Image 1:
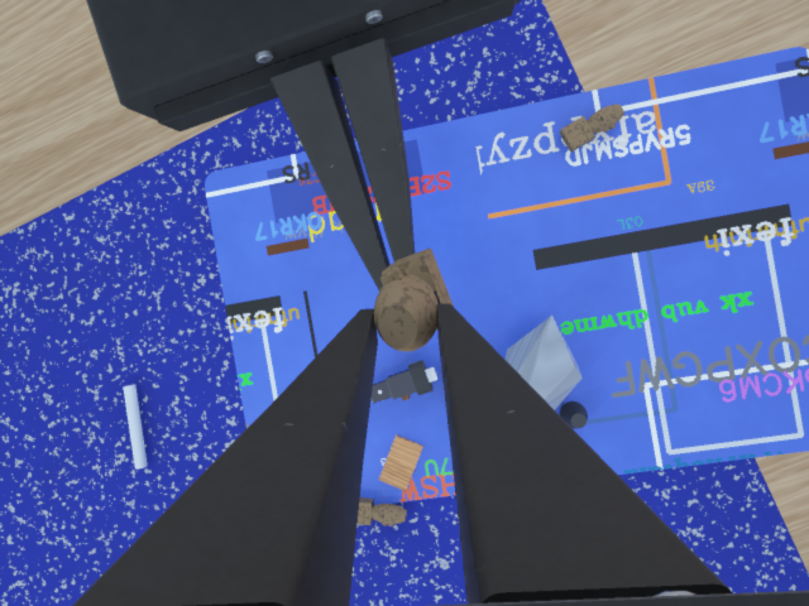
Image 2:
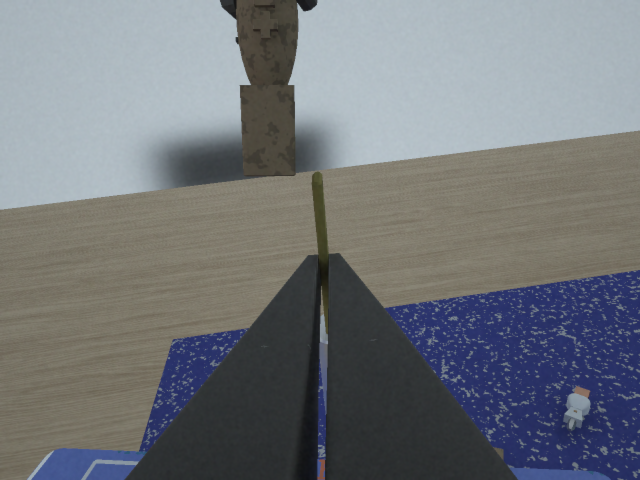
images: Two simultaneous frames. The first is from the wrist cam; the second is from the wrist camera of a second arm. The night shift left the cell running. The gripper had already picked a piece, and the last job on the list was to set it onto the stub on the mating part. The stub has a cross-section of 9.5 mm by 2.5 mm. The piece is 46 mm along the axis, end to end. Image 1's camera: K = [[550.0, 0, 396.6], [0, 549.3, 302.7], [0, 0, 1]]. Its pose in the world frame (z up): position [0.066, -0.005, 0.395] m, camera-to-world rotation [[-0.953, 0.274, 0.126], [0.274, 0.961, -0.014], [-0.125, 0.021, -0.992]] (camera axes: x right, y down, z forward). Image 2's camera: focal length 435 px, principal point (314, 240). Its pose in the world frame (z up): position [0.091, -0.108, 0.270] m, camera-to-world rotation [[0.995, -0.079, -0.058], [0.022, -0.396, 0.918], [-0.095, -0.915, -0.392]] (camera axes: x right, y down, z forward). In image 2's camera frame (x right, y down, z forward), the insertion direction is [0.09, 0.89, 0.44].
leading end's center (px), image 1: (424, 285)
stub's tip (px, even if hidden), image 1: (395, 314)
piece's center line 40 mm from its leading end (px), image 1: (402, 320)
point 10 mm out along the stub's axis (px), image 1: (390, 314)
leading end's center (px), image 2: (271, 172)
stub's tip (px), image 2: (316, 176)
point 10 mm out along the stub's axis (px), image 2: (313, 135)
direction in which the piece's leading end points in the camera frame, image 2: [0.00, 0.97, 0.23]
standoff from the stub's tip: 3 mm
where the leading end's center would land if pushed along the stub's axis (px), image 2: (273, 187)
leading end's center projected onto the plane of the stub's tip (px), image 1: (425, 285)
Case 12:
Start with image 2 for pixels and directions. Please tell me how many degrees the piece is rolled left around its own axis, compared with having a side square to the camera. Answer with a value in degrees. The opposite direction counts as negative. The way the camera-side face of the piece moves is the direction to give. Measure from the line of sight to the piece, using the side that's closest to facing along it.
3
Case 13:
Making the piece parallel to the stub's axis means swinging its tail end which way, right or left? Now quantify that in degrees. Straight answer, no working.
left, 6 degrees
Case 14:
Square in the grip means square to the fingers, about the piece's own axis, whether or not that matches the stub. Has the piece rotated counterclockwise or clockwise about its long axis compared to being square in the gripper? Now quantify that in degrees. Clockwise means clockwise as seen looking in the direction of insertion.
counterclockwise, 17 degrees
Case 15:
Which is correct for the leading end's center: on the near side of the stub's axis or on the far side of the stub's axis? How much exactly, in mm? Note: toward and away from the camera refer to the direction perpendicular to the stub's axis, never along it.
near side, 4 mm
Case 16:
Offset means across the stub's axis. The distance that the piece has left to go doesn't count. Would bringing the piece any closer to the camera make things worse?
Yes
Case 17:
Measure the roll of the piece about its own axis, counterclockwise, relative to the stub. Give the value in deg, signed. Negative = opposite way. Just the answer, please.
4
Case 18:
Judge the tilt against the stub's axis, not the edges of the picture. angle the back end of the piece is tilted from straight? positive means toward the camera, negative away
-12°
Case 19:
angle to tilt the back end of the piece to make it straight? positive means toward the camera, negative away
+12°
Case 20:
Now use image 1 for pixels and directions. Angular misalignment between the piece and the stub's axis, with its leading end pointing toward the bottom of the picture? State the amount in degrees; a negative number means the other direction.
-13
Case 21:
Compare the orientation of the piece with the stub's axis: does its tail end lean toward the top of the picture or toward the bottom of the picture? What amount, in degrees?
down, 13 degrees
